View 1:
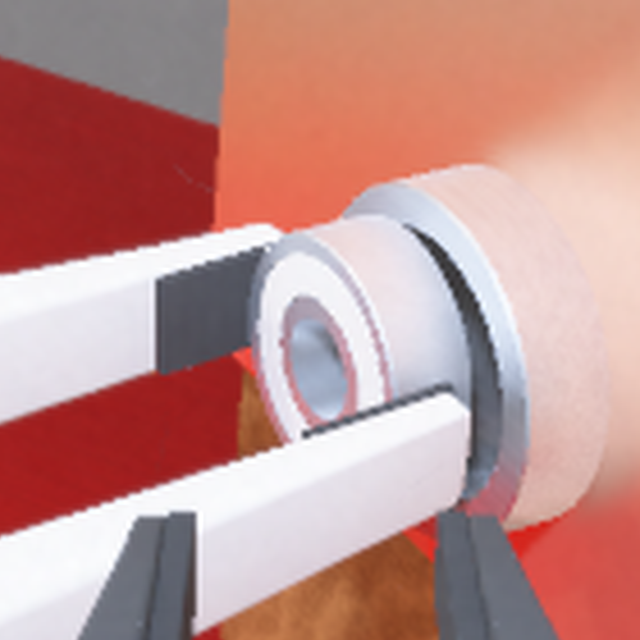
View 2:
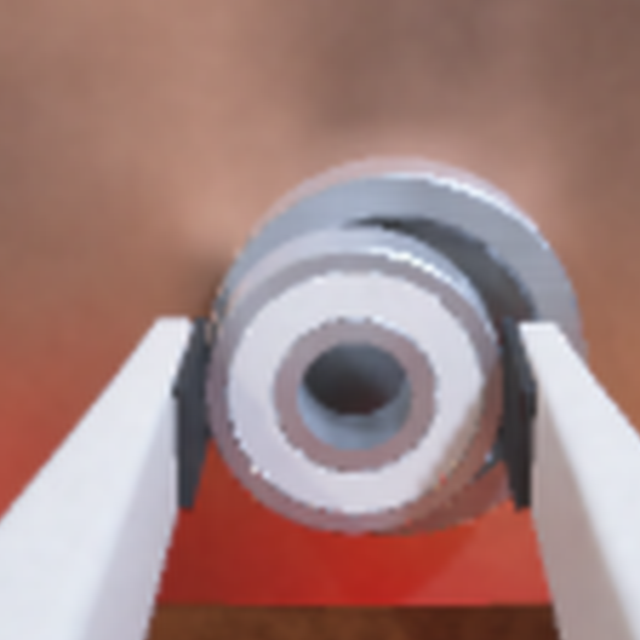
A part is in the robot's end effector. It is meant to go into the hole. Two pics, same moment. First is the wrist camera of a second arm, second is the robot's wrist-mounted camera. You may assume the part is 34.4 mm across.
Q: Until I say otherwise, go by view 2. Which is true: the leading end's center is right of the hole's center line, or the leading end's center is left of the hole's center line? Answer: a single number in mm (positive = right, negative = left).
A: -5.1

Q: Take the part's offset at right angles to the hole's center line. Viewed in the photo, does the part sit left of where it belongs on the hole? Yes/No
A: Yes
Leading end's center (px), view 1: (392, 348)
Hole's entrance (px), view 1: (416, 368)
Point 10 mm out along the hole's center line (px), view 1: (349, 386)
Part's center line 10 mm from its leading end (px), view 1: (326, 366)
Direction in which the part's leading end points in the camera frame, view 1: [0.86, -0.28, 0.43]
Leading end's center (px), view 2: (354, 365)
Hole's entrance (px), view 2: (396, 364)
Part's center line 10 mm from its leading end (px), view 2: (355, 393)
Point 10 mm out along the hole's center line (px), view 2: (398, 391)
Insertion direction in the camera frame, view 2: [0.03, -0.16, 0.99]
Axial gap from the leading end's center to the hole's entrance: 0.3 mm
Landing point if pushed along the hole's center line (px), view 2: (354, 364)
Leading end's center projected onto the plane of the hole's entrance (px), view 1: (394, 347)

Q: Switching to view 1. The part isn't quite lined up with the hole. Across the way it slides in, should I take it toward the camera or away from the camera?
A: toward

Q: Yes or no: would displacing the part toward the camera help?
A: Yes
